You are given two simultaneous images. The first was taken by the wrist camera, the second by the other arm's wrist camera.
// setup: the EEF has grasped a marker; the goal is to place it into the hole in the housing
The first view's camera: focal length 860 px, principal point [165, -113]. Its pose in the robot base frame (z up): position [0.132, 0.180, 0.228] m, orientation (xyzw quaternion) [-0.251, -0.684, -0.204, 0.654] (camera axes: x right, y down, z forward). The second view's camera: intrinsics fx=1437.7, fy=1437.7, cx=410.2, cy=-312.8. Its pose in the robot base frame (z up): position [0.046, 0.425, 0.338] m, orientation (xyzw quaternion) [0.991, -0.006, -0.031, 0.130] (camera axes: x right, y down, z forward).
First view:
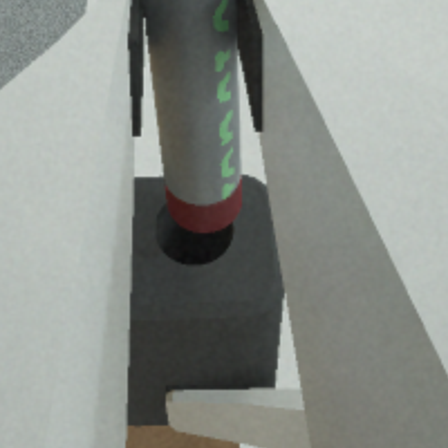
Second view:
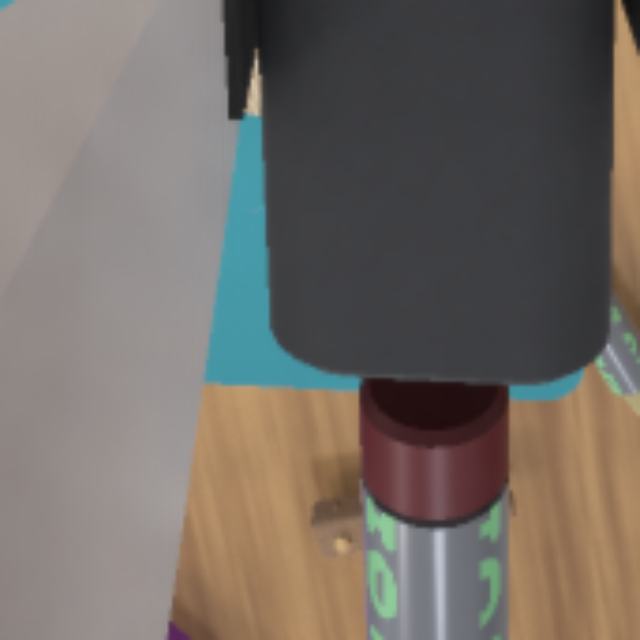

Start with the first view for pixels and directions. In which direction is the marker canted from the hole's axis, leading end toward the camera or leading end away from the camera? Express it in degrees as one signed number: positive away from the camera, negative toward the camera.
0
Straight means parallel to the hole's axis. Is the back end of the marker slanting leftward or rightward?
It slants leftward.
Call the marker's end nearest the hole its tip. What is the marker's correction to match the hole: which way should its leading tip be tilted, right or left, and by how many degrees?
Left, 2 degrees
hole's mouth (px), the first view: [194, 227]
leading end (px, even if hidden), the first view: [204, 200]
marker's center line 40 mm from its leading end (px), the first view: [193, 58]
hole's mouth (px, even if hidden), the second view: [427, 272]
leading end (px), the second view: [433, 381]
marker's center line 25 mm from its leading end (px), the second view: [437, 595]
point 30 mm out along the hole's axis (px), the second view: [432, 540]
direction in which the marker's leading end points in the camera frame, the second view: [-0.02, -0.97, -0.25]
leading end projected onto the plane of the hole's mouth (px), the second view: [432, 286]
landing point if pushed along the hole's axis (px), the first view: [205, 230]
